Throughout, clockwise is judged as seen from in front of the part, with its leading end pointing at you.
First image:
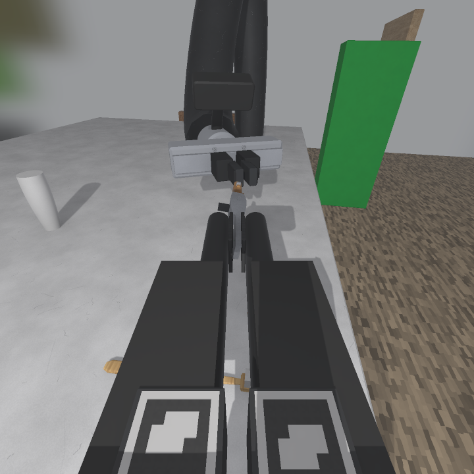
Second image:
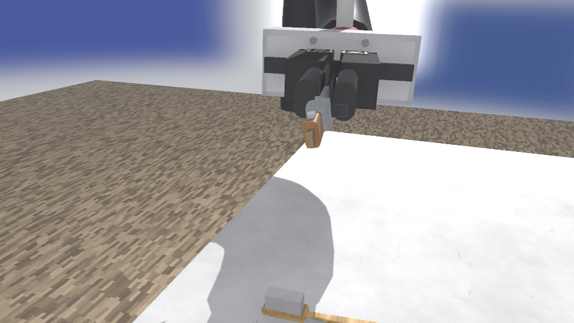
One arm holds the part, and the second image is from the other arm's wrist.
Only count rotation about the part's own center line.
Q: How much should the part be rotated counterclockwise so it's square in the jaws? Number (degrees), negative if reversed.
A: -11
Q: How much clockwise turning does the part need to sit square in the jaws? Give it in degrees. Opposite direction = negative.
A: 11
